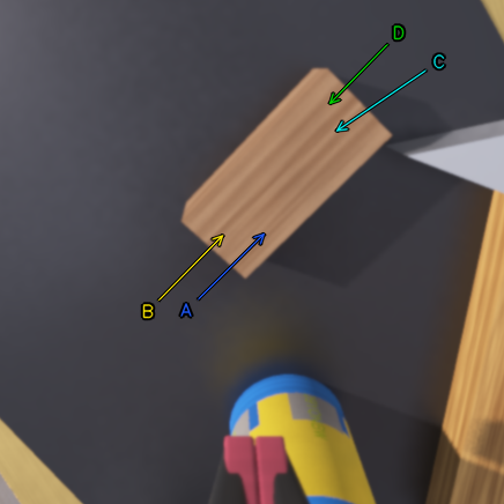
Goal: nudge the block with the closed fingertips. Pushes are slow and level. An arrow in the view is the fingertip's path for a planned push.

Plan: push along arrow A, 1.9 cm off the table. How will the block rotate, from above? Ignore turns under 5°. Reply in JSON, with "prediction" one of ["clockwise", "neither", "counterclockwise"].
{"prediction": "counterclockwise"}
